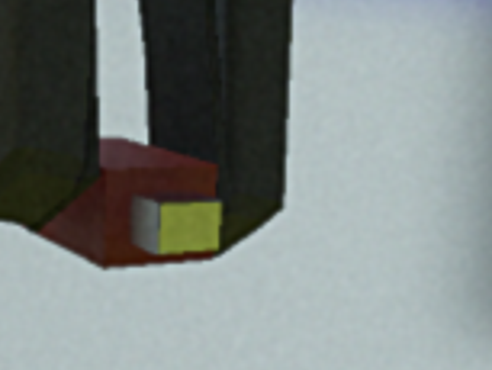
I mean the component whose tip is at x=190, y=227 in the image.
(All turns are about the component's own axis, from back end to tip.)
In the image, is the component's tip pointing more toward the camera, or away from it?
toward
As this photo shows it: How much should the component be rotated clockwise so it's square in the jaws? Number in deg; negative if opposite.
13
